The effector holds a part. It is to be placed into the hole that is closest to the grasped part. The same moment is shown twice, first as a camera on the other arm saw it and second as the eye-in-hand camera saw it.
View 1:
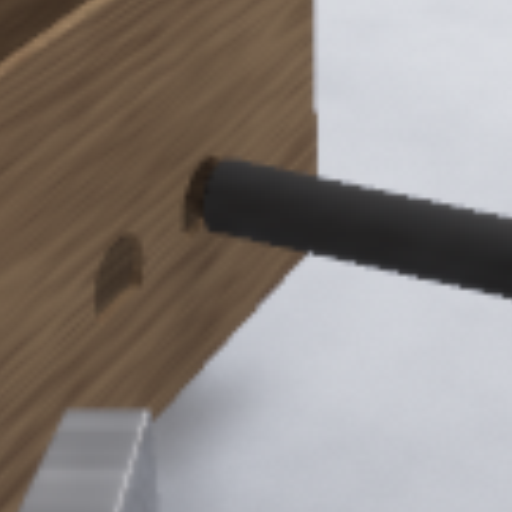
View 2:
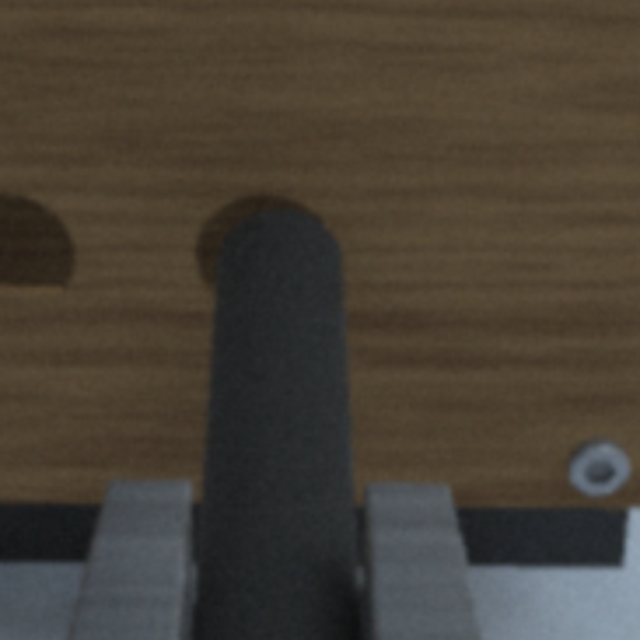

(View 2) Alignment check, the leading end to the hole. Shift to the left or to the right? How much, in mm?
1.4 mm left
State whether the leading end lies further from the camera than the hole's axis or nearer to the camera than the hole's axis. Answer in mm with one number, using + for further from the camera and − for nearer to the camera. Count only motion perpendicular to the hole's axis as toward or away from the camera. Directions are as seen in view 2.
-0.5
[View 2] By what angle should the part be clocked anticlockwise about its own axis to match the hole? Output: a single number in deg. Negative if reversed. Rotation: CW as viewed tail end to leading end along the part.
0
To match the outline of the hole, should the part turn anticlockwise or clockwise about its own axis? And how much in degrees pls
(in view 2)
0°
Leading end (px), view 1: [218, 195]
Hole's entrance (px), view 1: [204, 200]
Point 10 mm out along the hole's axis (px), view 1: [268, 214]
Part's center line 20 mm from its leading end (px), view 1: [348, 224]
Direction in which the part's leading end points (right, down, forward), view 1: [-0.93, -0.18, 0.31]
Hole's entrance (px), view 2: [264, 258]
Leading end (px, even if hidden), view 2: [280, 262]
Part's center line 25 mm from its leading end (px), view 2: [278, 415]
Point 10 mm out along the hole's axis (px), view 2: [263, 313]
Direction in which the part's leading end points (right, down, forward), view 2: [0.01, -0.44, 0.90]
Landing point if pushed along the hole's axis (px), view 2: [280, 253]
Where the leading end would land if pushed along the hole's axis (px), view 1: [208, 193]
